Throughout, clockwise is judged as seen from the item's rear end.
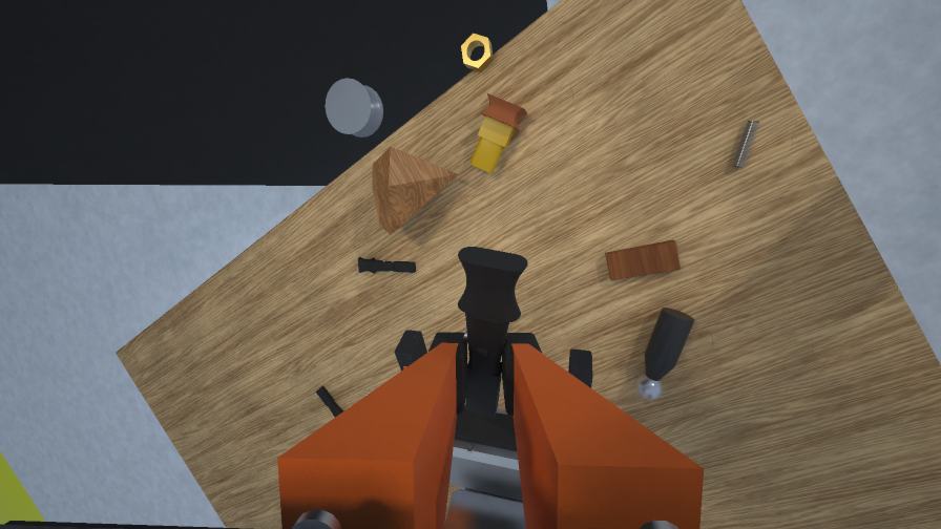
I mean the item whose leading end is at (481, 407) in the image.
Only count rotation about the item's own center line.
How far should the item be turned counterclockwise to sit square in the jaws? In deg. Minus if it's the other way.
15.4
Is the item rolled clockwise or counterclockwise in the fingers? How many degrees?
15.4° clockwise
